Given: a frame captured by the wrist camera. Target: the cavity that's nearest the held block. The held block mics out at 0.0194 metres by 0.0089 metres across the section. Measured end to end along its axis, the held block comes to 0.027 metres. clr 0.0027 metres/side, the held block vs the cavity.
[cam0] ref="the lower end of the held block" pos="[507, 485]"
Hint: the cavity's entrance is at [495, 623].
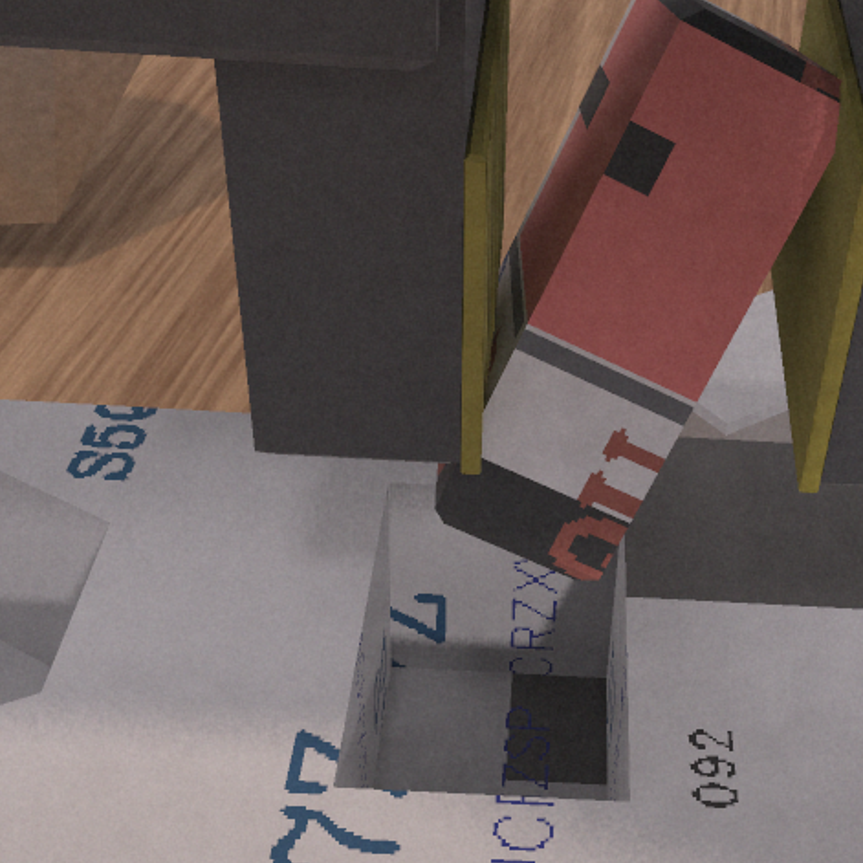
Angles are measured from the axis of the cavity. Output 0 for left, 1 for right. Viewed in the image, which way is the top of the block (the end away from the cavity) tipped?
1
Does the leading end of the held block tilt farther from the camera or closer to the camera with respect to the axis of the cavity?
Closer
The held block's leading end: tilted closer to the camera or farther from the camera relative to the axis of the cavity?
Closer
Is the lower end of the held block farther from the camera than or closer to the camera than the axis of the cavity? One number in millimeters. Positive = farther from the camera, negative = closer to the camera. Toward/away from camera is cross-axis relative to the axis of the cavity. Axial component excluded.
4.9
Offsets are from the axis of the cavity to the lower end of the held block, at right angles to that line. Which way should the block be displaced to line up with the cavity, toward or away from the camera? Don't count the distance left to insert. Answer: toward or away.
toward
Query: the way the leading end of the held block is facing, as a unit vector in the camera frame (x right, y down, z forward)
[-0.45, 0.84, 0.31]
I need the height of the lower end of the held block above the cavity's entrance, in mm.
5.8
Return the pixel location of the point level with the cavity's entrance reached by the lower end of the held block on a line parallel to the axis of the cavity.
[503, 567]
